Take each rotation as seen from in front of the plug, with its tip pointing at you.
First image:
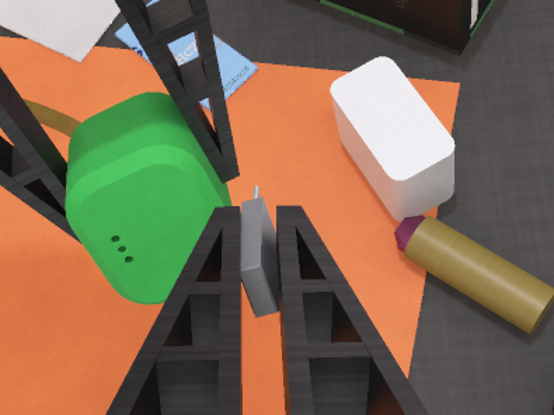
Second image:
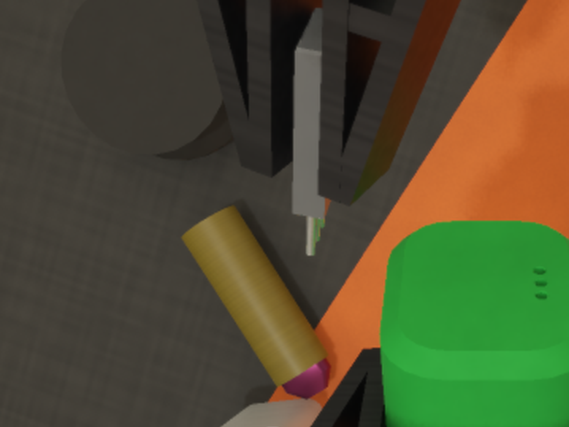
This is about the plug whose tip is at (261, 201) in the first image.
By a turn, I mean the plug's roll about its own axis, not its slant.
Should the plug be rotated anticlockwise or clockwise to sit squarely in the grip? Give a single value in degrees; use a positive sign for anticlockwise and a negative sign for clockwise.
17
